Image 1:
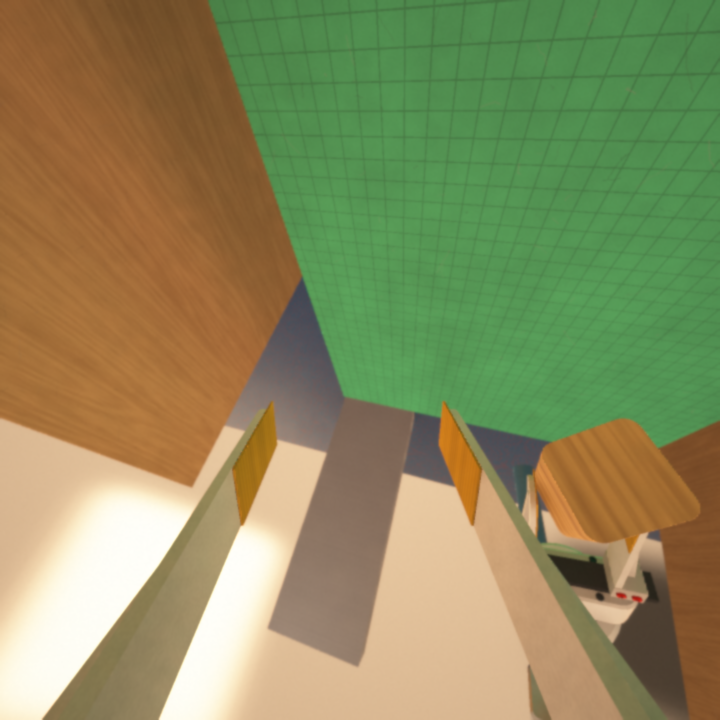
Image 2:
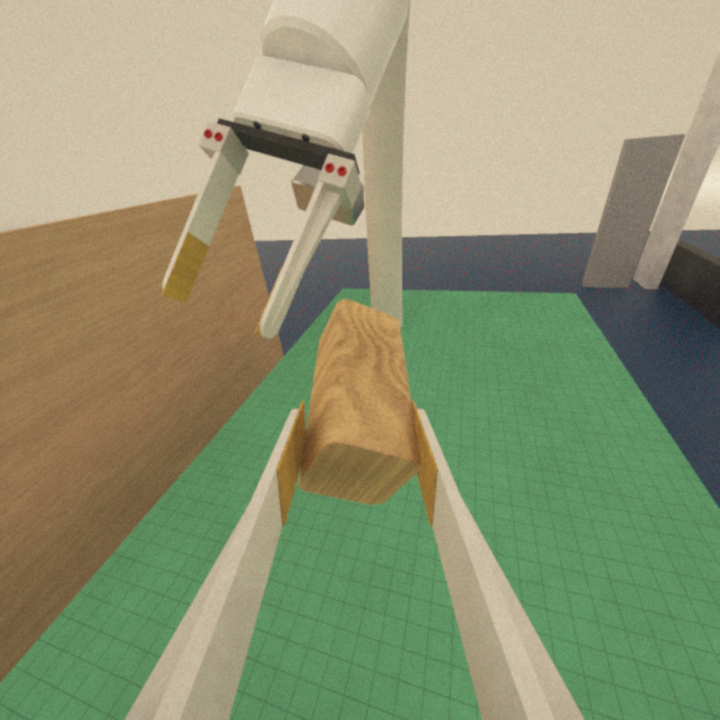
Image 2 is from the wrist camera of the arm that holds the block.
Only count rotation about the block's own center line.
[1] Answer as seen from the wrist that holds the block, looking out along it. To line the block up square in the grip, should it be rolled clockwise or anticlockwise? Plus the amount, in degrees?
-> Anticlockwise, 24.2°

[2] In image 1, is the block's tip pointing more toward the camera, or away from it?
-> Toward
